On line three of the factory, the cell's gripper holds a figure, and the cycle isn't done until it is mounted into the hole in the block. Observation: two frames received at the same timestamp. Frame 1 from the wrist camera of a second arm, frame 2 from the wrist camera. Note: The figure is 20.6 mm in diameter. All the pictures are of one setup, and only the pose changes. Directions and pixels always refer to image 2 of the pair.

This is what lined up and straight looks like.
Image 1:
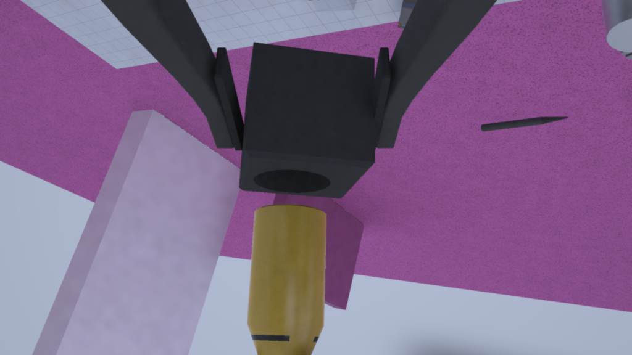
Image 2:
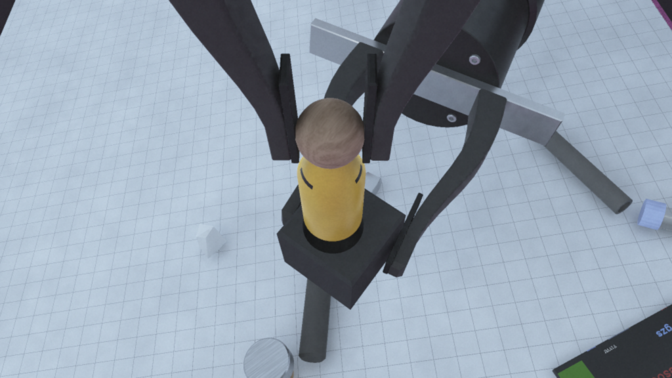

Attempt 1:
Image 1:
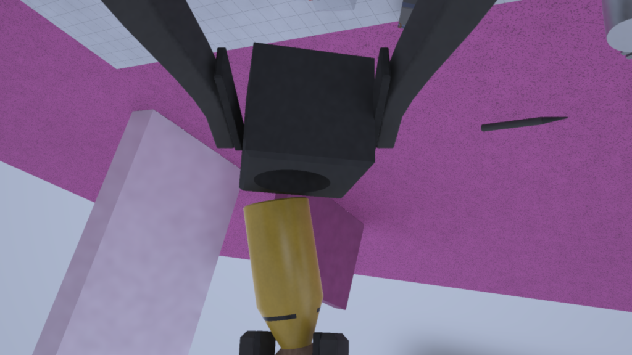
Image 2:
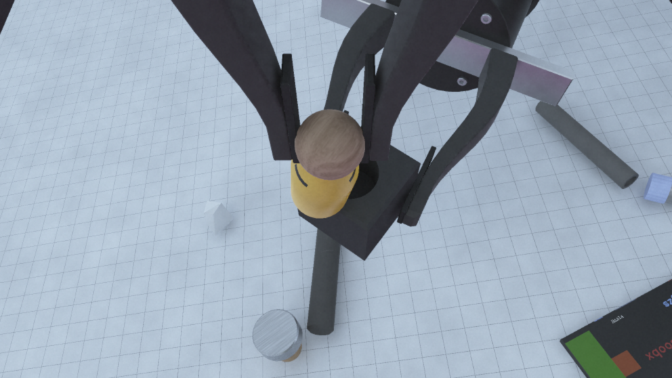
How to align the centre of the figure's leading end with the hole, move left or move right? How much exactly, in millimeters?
Right, 11 mm
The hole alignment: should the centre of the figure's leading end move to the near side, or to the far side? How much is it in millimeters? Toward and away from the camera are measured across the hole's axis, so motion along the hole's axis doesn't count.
Far side, 9 mm
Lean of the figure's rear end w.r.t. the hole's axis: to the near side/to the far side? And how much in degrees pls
Near side, 14 deg
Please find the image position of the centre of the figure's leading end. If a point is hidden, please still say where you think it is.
[319, 190]
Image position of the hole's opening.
[348, 171]

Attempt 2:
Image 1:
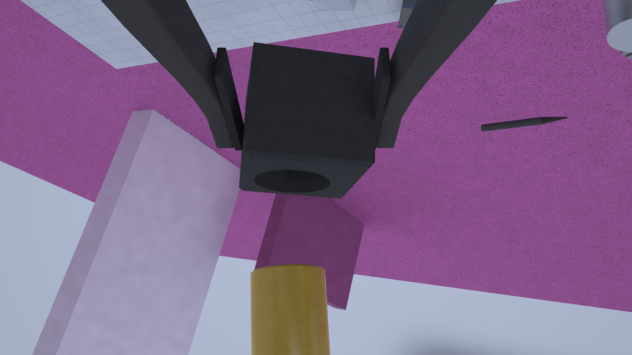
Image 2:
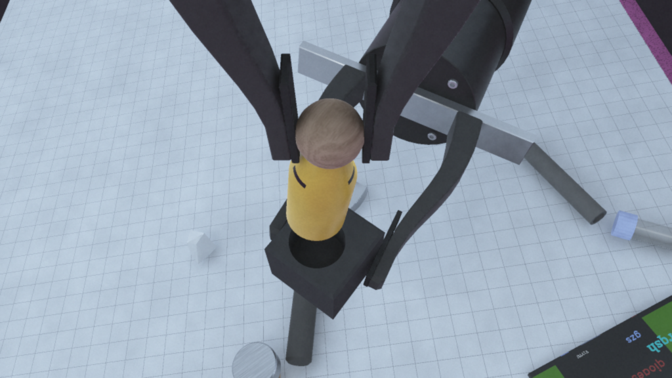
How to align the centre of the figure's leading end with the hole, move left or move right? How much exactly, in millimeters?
0 mm
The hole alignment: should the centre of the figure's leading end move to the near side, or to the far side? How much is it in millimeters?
0 mm
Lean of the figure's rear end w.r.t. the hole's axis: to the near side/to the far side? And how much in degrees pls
0 deg
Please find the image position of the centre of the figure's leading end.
[315, 213]
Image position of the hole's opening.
[317, 241]

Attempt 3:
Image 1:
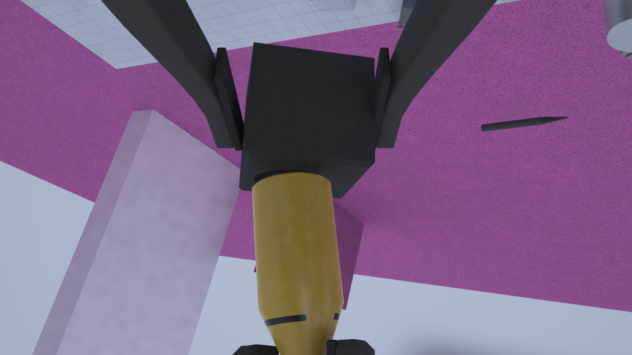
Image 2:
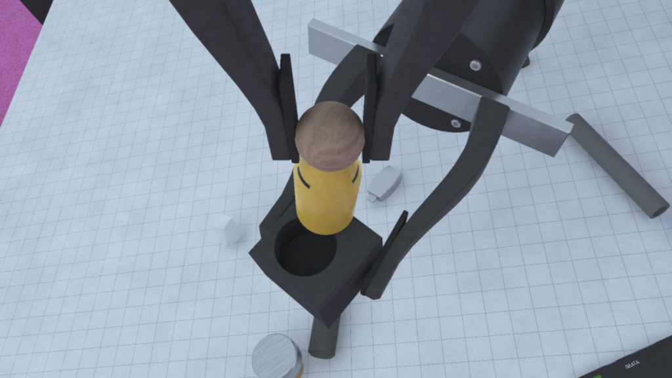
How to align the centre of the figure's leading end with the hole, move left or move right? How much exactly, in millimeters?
Left, 11 mm
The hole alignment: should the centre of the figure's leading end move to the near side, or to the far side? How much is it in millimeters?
Near side, 9 mm
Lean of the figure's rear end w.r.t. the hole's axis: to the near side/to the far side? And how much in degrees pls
Near side, 4 deg
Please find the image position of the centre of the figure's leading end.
[325, 207]
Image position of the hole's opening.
[305, 245]

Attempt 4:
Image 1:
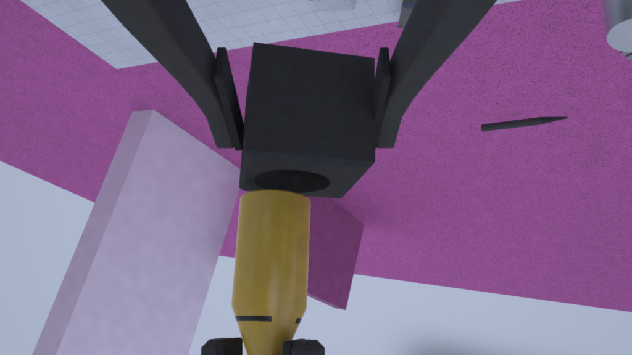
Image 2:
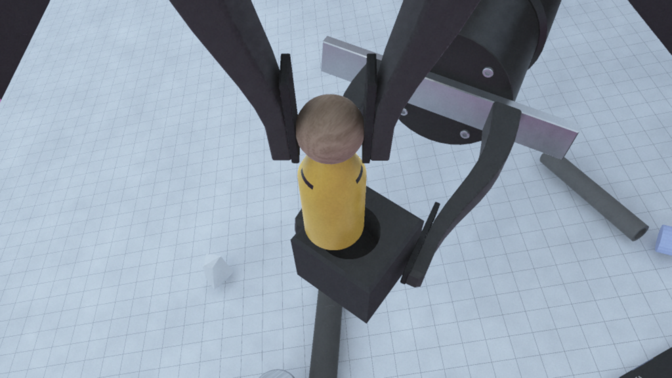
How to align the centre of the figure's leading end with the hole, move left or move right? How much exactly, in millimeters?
Right, 5 mm
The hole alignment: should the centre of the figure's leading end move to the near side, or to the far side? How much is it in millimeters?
0 mm
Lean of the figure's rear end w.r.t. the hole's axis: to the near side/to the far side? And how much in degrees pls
Far side, 1 deg
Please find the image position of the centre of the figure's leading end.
[334, 223]
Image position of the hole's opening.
[349, 230]
